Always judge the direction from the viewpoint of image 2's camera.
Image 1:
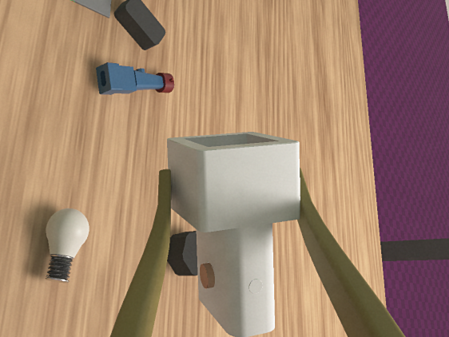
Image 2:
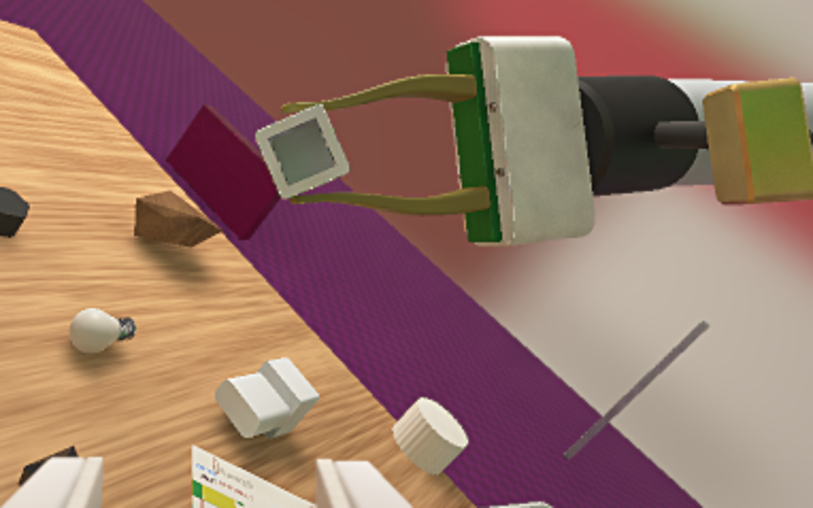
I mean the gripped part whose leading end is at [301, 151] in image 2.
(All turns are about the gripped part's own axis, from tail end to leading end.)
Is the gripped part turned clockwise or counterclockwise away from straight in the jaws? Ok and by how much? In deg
counterclockwise, 18 degrees

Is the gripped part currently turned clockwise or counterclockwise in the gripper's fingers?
counterclockwise
